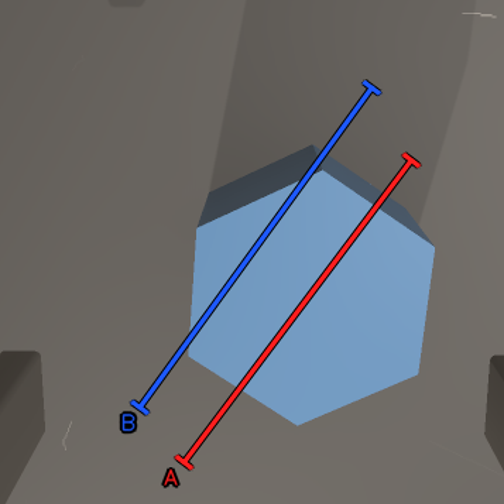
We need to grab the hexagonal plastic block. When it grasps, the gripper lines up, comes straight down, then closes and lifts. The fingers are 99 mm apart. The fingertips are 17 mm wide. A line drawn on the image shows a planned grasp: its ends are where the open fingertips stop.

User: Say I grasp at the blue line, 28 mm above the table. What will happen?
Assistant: It's held firmly, and lifts cleanly.
